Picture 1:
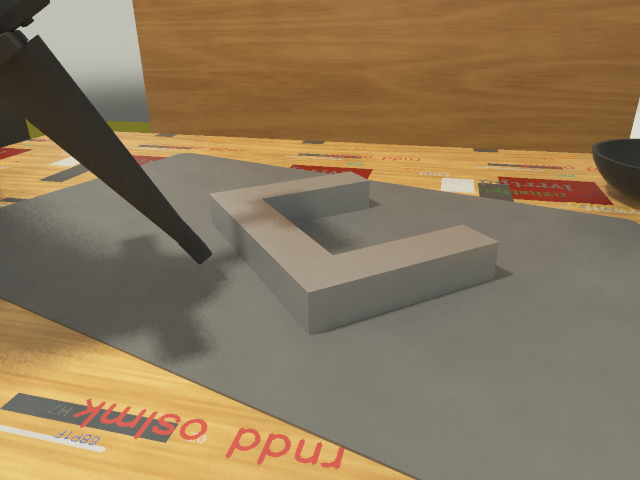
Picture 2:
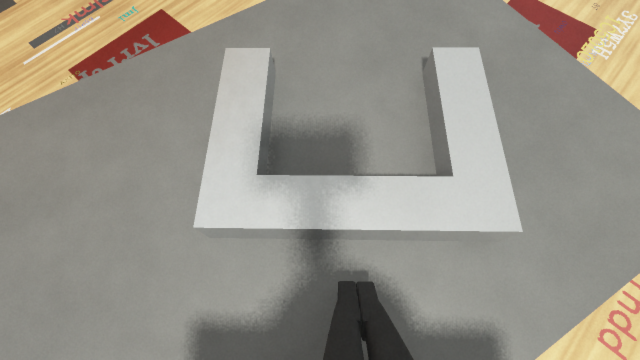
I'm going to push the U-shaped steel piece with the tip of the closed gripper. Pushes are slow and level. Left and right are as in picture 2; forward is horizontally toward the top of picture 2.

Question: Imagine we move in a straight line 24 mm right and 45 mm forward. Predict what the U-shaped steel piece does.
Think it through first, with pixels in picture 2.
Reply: The push goes from [355, 290] to [399, 196].
In picture 2, it goes mostly up.
The center of mass is at [351, 157].
The push's line passes right of the center of mass.
Pushing up, right of the center of mass, turns it counterclockwise.
Answer: It slides, and turns counterclockwise by about 10° (seen from above).

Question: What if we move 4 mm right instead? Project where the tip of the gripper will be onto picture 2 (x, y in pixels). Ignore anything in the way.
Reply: [365, 290]

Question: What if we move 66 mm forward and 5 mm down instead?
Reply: [349, 163]

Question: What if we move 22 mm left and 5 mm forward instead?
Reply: [308, 278]

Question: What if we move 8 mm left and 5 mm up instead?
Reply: [339, 289]
